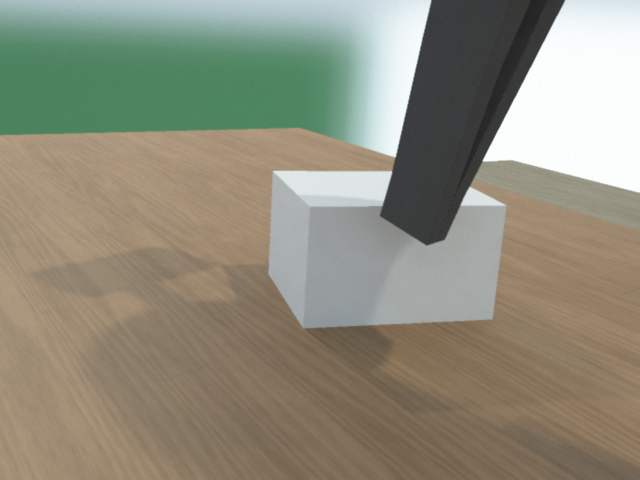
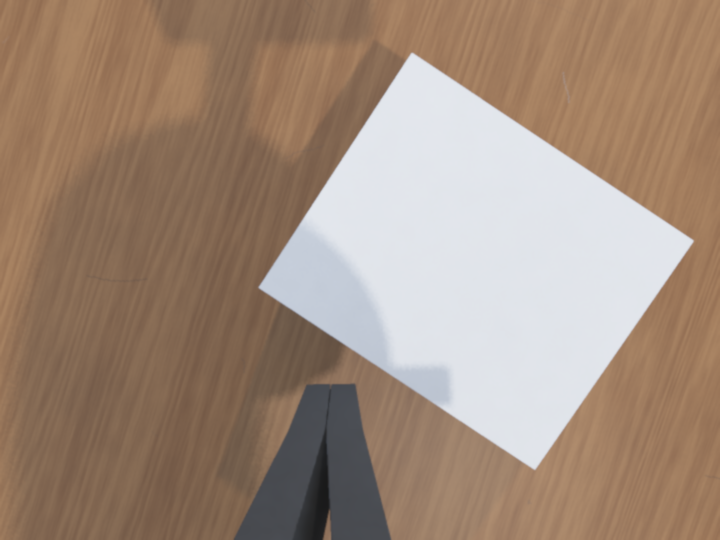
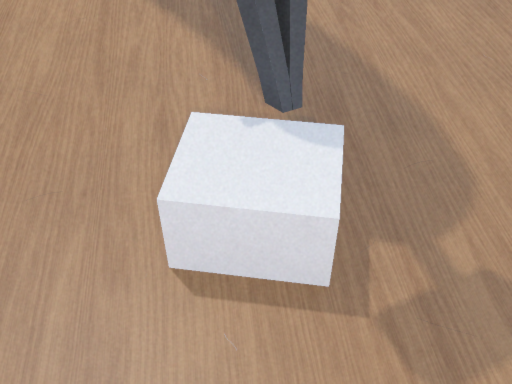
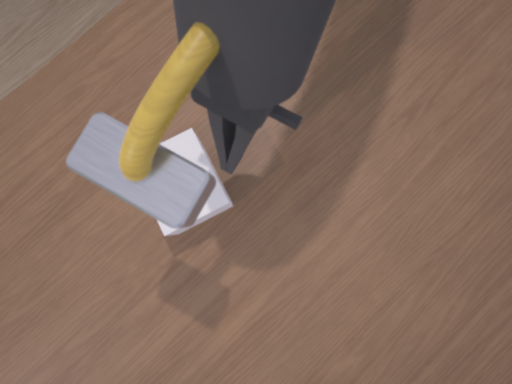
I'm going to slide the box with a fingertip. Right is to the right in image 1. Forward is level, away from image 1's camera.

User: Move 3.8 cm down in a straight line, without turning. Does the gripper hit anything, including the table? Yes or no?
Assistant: No
